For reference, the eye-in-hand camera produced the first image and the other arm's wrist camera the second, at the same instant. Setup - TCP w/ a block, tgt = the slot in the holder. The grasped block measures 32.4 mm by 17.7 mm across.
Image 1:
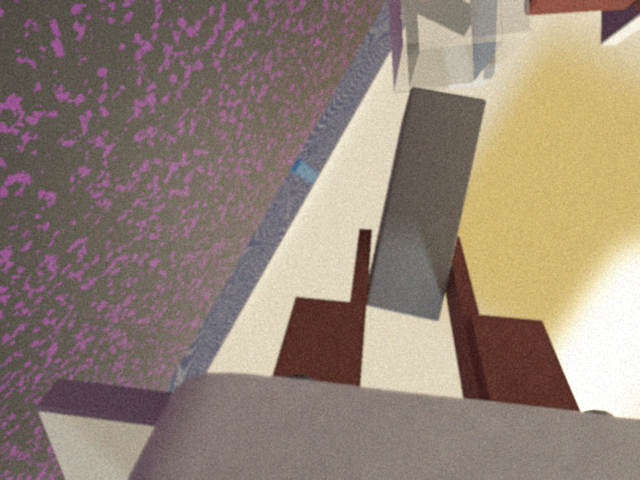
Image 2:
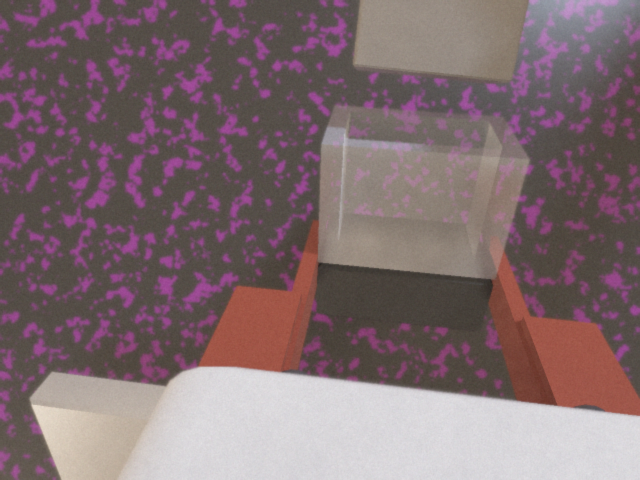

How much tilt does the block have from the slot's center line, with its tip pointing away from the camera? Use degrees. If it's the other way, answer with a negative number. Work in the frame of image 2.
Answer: -16
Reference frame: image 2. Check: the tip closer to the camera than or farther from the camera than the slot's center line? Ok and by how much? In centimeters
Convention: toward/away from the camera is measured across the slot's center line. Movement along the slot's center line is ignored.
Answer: farther, 0.34 cm
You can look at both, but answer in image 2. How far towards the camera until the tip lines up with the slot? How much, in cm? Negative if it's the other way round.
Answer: 0.34
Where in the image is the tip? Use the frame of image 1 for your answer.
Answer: (438, 111)
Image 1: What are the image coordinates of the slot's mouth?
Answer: (449, 68)
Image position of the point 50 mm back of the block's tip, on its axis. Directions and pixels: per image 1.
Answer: (399, 295)
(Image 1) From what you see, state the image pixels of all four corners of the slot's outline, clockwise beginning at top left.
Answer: (420, 49), (504, 40), (472, 82), (408, 89)
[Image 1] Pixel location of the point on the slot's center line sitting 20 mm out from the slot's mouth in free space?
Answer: (453, 144)
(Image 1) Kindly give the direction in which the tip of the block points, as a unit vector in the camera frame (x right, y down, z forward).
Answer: [0.20, -0.98, -0.02]
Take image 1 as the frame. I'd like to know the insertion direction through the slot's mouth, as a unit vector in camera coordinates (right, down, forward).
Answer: [-0.06, -1.00, -0.04]
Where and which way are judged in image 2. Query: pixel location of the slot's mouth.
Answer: (420, 129)
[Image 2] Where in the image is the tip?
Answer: (426, 75)
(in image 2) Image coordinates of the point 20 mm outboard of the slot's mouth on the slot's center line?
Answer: (434, 34)
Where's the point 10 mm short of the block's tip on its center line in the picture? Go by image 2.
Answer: (434, 26)
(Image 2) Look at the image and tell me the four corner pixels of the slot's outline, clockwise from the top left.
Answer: (349, 111), (488, 120), (504, 150), (343, 138)
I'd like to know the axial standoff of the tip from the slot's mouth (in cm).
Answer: 1.10 cm
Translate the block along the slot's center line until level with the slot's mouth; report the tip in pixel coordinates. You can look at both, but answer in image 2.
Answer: (419, 124)
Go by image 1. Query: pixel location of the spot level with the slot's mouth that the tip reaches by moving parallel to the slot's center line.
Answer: (436, 69)
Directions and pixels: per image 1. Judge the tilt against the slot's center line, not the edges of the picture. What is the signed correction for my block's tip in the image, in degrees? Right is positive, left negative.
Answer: -15°
